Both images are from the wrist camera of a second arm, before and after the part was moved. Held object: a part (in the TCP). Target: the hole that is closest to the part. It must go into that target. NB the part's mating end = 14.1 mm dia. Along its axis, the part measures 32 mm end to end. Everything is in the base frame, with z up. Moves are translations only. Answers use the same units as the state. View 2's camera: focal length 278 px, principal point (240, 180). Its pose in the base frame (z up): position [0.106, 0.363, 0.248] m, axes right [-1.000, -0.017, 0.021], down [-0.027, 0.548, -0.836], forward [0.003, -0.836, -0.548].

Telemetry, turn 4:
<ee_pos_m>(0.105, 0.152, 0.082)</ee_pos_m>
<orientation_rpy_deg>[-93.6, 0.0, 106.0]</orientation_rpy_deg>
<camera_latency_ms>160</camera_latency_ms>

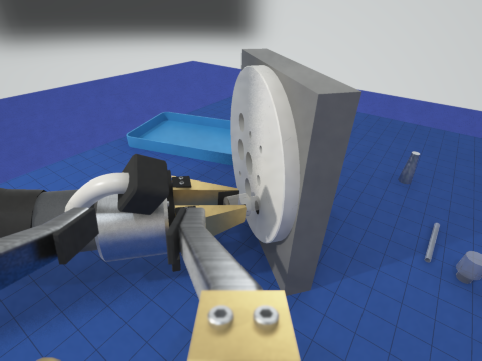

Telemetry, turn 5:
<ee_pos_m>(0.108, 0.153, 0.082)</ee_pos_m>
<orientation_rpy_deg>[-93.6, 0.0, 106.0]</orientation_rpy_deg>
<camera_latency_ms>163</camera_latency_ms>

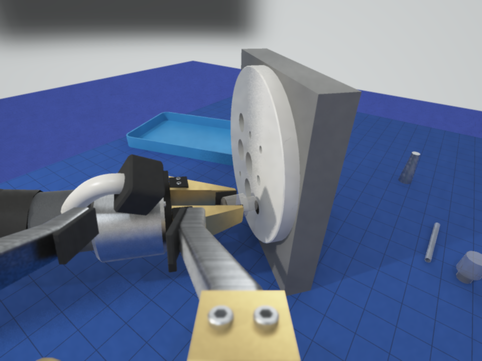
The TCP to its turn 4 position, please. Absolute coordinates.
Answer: (0.105, 0.152, 0.082)
